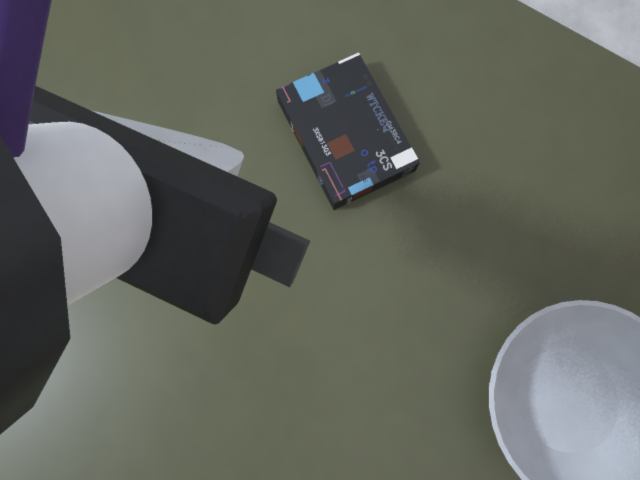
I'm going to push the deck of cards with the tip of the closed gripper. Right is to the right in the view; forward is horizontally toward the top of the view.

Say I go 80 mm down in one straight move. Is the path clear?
Yes
